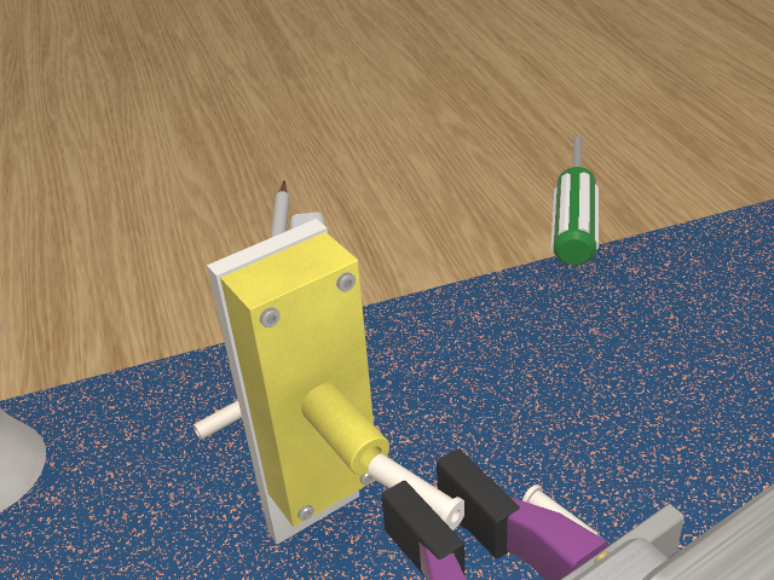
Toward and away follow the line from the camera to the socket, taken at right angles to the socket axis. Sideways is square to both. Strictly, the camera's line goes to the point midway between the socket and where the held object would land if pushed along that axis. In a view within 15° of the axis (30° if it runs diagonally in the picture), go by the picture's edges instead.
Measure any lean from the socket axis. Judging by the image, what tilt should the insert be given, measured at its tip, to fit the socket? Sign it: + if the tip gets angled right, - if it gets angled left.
13°
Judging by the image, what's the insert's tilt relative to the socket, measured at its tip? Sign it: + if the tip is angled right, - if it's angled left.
-13°
